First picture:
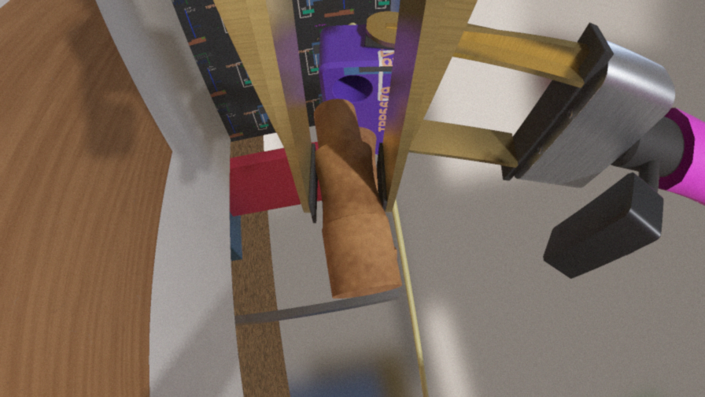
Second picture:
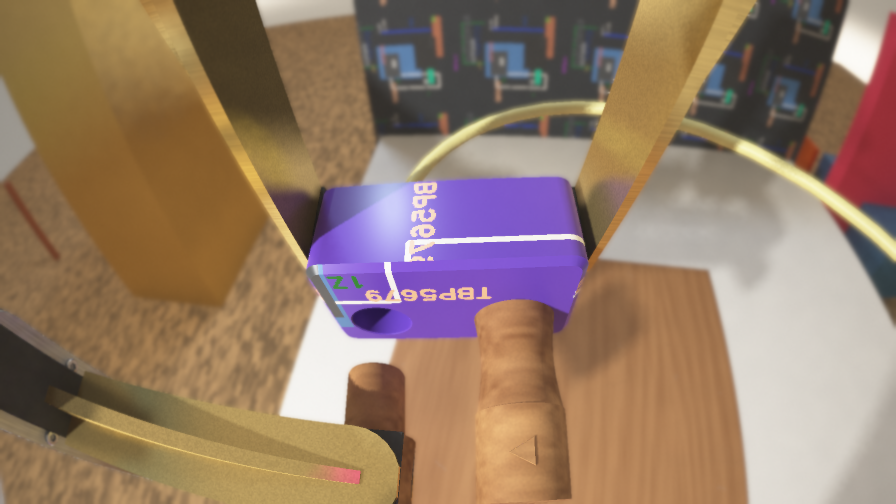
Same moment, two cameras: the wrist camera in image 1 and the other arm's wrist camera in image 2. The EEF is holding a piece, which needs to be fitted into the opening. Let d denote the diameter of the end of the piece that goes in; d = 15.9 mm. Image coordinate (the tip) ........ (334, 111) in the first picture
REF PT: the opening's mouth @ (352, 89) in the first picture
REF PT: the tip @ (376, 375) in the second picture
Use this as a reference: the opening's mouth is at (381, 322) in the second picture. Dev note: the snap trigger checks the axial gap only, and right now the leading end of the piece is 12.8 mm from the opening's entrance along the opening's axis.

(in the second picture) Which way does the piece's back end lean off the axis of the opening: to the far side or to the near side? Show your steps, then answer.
If it were straight, the piece would be seen about 72° from end-on
It's seen about 63° from end-on
Its back end leans 72 - 63 = 9° to the near side, so its tip points to the far side
=> near side
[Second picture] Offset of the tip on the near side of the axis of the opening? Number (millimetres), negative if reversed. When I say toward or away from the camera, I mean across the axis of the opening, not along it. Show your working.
The second picture: tip at (376, 375), opening at (381, 322)
The first picture: tip at (334, 111), opening at (352, 89)
Let g be the gap along the axis, d the offset away from the second picture's camera, and s the offset to the right in the second picture
s ≈ -0.1 mm
In the second picture it looks 14.8 mm out along the axis: 0.9 g + 0.43 d = 14.8
In the first picture it looks -7.4 mm across the axis (right is positive): -0.97 d - 0.25 s = -7.4
Solving: g = 12.8 mm, d = 7.7 mm
=> -7.7
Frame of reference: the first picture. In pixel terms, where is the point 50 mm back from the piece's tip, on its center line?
(357, 237)
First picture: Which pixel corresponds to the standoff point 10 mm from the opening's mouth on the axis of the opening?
(353, 108)
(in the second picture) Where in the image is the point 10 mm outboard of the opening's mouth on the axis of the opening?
(378, 356)
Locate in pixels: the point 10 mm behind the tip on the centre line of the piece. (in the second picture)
(375, 408)
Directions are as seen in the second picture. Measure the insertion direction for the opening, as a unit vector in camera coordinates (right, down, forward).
[0.01, -0.82, 0.58]
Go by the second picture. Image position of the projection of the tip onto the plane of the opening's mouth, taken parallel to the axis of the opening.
(380, 333)
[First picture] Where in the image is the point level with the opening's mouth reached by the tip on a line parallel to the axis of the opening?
(334, 87)
